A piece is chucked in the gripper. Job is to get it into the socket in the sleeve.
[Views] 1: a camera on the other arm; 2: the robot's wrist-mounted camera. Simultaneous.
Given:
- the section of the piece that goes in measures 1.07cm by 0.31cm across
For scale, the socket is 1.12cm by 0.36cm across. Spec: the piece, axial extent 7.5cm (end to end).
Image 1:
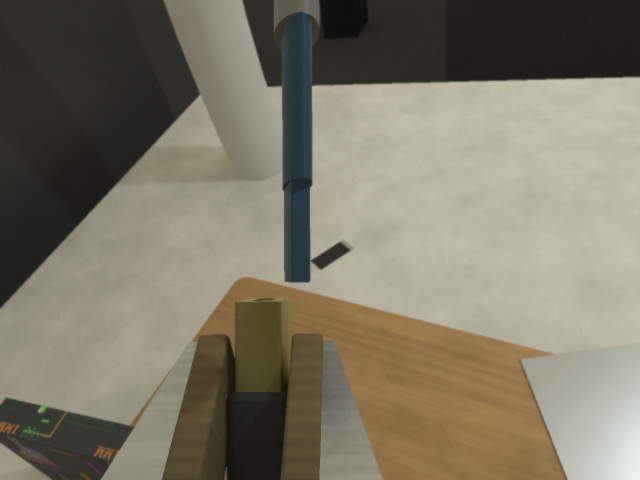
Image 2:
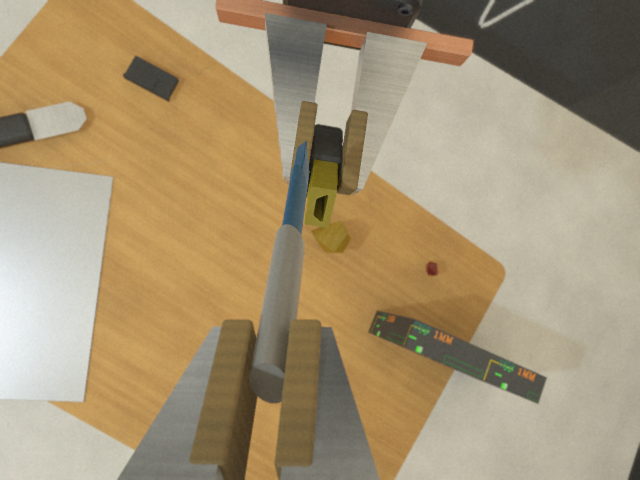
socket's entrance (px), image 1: [264, 299]
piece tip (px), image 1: [297, 282]
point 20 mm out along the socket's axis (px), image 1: [264, 197]
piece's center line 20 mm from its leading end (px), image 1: [296, 151]
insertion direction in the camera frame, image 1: [0.02, 1.00, -0.08]
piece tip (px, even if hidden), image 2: [303, 156]
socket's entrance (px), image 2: [320, 208]
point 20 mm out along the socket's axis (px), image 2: [317, 249]
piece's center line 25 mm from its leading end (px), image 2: [295, 209]
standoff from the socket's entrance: 3.4 mm
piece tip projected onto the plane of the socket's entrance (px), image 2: [303, 150]
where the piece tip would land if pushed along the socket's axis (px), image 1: [297, 305]
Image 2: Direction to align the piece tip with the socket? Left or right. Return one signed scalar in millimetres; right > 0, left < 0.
+6.8
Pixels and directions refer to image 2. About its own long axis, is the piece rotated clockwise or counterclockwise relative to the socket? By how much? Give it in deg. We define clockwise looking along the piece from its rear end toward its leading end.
counterclockwise, 12°
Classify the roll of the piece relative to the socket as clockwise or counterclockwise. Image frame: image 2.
counterclockwise
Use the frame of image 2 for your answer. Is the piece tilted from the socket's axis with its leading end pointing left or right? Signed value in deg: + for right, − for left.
+1
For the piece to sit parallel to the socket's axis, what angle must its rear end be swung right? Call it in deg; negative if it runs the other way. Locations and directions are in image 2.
+1
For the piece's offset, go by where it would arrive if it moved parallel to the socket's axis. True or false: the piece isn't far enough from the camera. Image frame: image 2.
True
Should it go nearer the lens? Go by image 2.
No
